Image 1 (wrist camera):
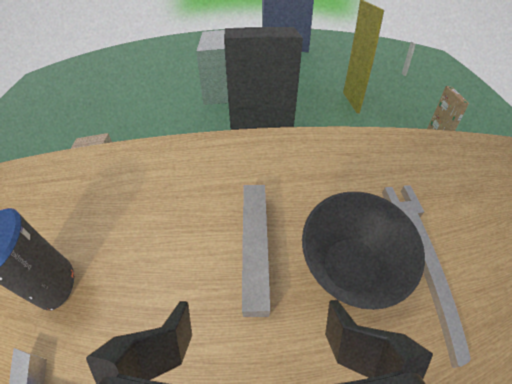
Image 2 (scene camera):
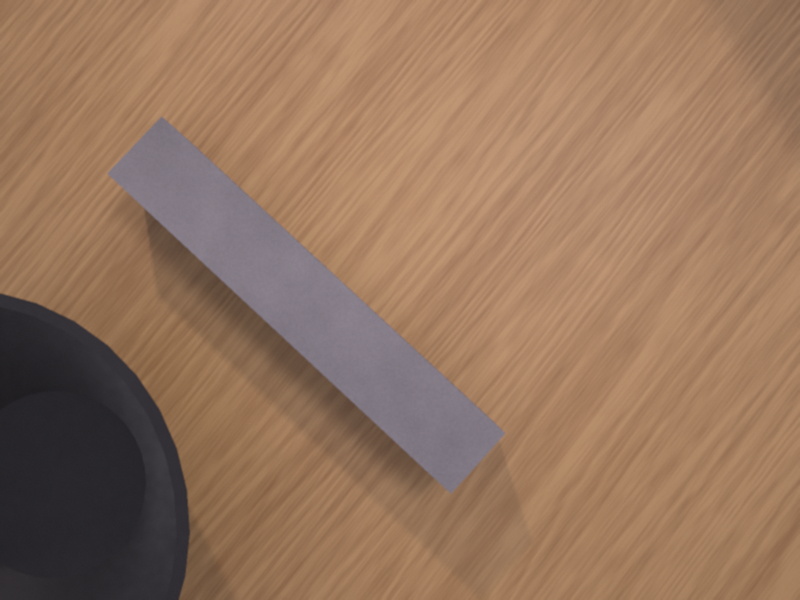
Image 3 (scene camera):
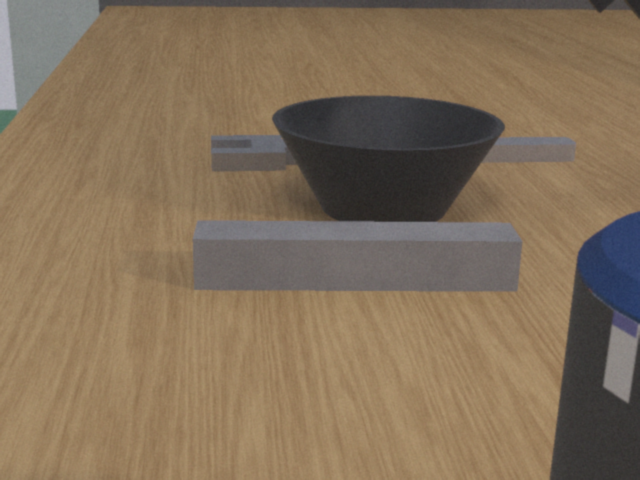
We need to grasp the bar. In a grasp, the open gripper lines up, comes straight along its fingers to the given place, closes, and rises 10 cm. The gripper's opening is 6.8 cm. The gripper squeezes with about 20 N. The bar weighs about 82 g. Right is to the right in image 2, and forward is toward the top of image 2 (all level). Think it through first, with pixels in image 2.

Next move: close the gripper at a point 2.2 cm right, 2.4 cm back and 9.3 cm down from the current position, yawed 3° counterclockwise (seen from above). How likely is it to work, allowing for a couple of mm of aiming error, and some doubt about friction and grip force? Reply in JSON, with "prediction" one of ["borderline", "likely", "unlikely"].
Open fingertips: (40, 232) and (191, 62)
Their height above the table: 3.4 cm
Way in: clear.
Between the pads: nothing. They close 0.5 cm short of it.
Answer: {"prediction": "unlikely"}
